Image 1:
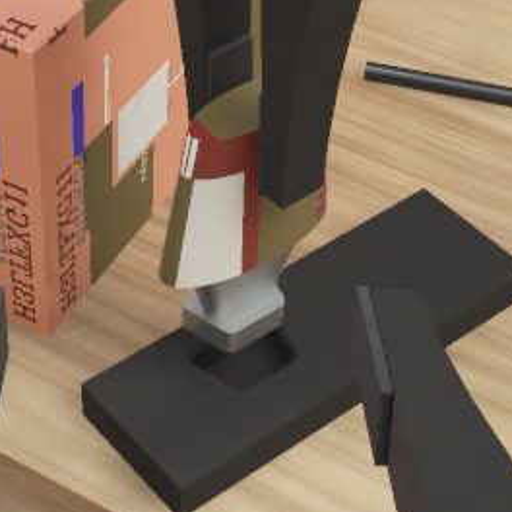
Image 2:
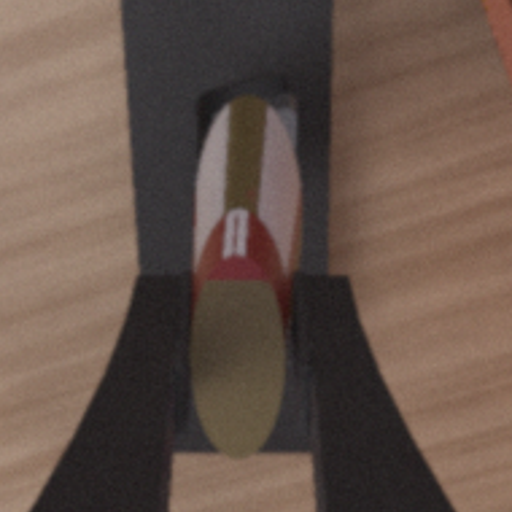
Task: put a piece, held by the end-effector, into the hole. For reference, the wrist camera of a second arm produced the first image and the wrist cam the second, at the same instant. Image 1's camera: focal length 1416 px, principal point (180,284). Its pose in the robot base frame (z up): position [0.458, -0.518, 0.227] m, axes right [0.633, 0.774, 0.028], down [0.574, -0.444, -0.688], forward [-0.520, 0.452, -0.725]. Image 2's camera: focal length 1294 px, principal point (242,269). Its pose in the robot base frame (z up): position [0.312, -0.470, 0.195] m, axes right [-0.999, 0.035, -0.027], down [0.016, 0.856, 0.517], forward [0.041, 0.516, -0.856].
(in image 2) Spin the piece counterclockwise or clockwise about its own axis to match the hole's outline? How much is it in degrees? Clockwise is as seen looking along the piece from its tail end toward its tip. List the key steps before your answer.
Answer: Across its tip, its midline runs from (230,141) to (280,142)
Matched to the hole, that would run from (230,141) to (280,141)
So it's rolled about 1° clockwise
=> 1 deg counterclockwise
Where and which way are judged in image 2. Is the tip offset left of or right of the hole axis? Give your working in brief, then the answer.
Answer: Tip at (255,141), hole at (242,138)
Gap along the axis ≈ 5.8 mm
Pushed straight in, it lands at (256,126)
Its miss has a component of 12.9 px right
Scale that way ≈ 6.11 px/mm
Offset = 12.9 / 6.11 = 2.1 mm
=> right
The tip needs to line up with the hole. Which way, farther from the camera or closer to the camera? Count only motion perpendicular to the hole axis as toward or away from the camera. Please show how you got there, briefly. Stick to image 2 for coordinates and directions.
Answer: Image 2: tip at (255,141), hole at (242,138)
Image 1: tip at (235,333), hole at (248,353)
Let g be the gap along the axis, d the offset away from image 2's camera, and s the offset to the right in image 2
s ≈ 2.1 mm
In image 2 it looks 0.5 mm out along the axis: 0.43 g + 0.9 d - 0.01 s = 0.5
In image 1 it looks 3.9 mm out along the axis: 0.66 g + 0.49 d + 0.57 s = 3.9
Solving: g = 5.7 mm, d = -2.1 mm
=> farther
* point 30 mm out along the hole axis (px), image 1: (258,252)
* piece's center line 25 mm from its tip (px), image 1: (243,248)
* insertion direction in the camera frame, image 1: [-0.03, 0.69, 0.72]
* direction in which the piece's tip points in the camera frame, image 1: [-0.03, 0.68, 0.74]
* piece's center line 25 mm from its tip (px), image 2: (249,216)
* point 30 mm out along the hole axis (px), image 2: (236,227)
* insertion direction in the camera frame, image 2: [0.03, -0.52, 0.86]
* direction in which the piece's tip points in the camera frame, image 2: [0.04, -0.51, 0.86]
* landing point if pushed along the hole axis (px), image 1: (234,351)
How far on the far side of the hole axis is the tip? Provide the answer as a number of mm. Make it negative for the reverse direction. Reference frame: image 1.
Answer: 0.2
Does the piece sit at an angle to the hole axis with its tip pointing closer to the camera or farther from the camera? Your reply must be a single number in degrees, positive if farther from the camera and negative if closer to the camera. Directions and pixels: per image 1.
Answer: 1
